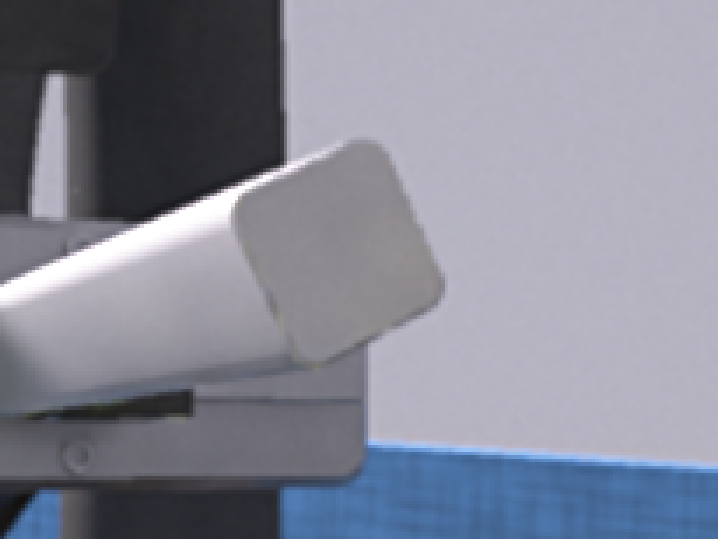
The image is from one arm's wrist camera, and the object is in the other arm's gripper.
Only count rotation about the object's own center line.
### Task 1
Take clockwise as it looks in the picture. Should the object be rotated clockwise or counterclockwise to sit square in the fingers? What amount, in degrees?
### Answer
clockwise, 27°

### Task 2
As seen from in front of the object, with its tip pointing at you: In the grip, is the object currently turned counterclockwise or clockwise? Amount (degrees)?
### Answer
counterclockwise, 27°

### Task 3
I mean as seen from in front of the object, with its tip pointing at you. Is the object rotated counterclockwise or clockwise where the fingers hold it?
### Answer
counterclockwise

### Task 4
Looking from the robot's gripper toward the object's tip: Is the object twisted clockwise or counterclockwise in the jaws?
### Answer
clockwise
